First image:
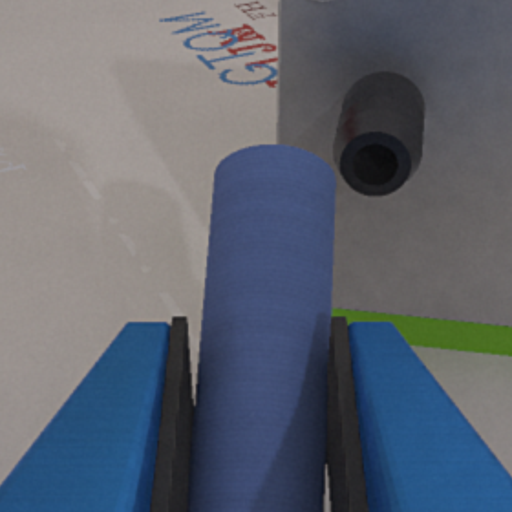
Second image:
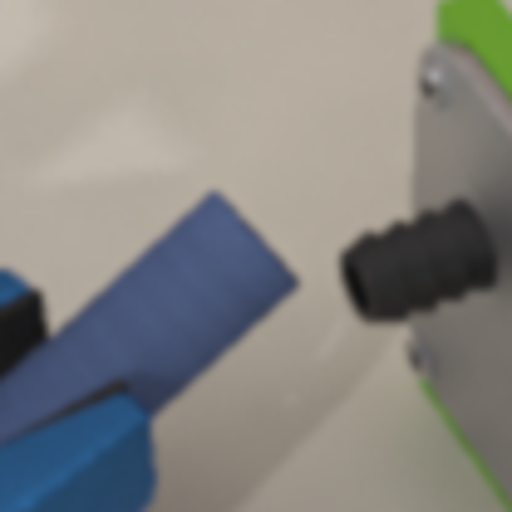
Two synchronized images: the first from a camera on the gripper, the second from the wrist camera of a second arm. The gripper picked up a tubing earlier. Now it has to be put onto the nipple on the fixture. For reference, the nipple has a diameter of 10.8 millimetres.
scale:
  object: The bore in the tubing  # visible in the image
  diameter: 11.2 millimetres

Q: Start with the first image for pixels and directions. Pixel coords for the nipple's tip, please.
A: (375, 165)
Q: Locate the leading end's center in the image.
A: (275, 178)
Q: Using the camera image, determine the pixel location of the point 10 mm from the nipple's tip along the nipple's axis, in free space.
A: (368, 209)
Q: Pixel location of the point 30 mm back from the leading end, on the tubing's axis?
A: (259, 431)
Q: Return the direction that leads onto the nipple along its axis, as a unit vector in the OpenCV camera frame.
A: [0.17, -0.68, 0.71]
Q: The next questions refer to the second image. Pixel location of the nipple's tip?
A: (356, 288)
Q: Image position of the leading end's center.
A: (258, 236)
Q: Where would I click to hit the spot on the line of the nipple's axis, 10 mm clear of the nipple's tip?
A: (271, 320)
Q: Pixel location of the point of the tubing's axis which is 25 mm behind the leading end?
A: (84, 393)
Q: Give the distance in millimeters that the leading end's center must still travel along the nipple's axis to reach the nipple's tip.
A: 6.0 mm
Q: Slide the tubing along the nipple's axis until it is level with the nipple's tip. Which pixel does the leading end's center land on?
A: (309, 217)
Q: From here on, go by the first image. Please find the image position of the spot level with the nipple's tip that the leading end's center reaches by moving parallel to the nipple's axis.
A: (283, 153)
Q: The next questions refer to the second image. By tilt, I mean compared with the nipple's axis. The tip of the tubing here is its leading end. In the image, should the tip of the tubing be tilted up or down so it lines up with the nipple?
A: down
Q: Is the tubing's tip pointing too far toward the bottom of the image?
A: No
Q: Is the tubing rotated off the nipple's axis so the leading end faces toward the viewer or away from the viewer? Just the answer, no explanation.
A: toward
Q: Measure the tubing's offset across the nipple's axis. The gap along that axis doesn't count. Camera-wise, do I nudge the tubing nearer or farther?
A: nearer
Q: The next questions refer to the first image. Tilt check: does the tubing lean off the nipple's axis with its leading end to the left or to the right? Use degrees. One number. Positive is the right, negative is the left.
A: -9
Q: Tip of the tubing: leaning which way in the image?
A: Left
